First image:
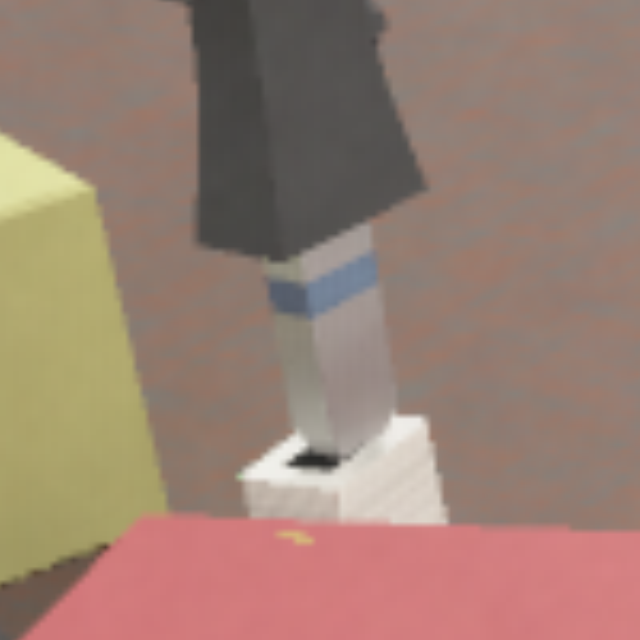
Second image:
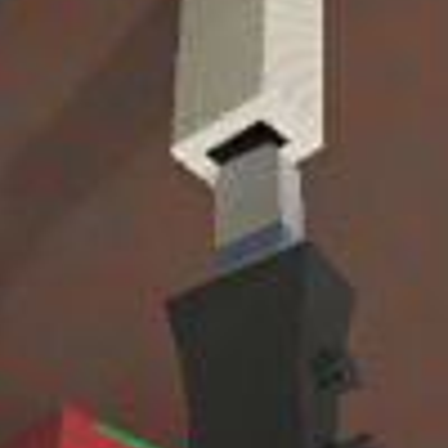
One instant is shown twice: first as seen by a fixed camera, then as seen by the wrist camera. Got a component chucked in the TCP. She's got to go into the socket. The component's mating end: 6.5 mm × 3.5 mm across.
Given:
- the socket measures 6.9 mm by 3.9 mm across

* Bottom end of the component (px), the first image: (349, 442)
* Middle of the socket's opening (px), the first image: (334, 447)
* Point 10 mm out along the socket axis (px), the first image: (305, 308)
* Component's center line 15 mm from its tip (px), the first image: (314, 229)
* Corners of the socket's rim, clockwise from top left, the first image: (281, 466), (338, 422), (386, 428), (329, 472)
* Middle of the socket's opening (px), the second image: (246, 147)
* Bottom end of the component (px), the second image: (257, 159)
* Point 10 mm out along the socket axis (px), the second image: (243, 232)
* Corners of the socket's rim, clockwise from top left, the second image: (202, 153), (262, 117), (291, 142), (231, 176)
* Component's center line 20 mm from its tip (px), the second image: (261, 336)
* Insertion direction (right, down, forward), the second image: [0.00, -0.72, 0.69]
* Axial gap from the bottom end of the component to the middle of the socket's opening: 0.5 mm
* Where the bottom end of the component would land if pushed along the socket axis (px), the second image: (257, 155)
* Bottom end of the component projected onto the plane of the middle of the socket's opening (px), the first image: (351, 449)
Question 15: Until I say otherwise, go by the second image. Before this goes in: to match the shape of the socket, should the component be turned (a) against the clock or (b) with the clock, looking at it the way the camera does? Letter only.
a
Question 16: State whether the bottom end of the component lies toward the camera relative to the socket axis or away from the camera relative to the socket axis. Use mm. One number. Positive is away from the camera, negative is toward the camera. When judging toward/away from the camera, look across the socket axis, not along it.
1.0
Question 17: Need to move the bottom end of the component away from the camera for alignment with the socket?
No
